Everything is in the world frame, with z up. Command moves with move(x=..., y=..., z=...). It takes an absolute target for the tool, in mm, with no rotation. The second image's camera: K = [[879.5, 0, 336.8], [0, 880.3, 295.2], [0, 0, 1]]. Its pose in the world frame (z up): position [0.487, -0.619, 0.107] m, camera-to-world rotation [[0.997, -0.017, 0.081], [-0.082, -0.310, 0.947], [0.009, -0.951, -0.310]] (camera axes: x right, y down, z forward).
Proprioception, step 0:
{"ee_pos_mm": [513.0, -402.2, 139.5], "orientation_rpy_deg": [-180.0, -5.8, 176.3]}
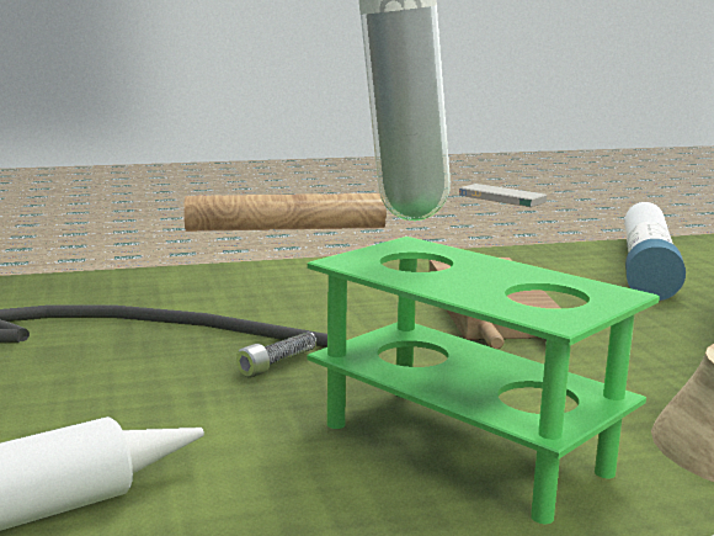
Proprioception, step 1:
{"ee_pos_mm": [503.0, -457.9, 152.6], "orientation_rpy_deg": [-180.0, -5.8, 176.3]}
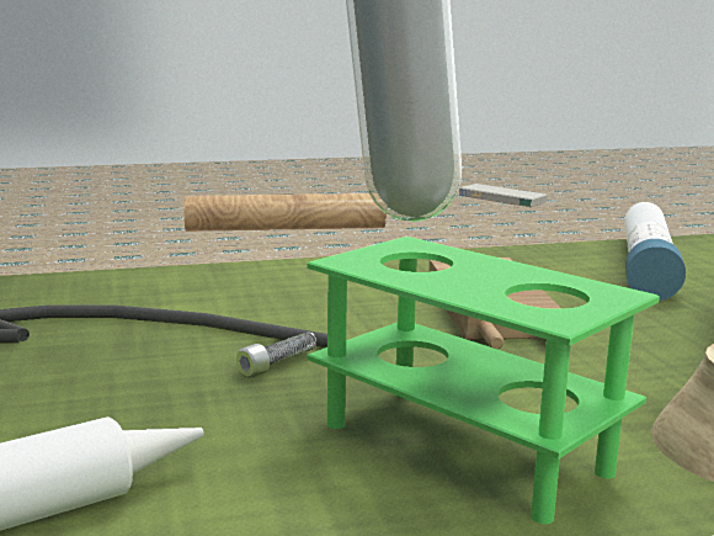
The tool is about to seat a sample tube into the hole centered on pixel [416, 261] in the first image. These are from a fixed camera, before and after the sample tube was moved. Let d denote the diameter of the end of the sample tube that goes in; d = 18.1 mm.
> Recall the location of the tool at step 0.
[513.0, -402.2, 139.5]

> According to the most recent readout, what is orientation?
[-180.0, -5.8, 176.3]

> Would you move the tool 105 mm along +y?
move(x=503.0, y=-352.9, z=152.6)
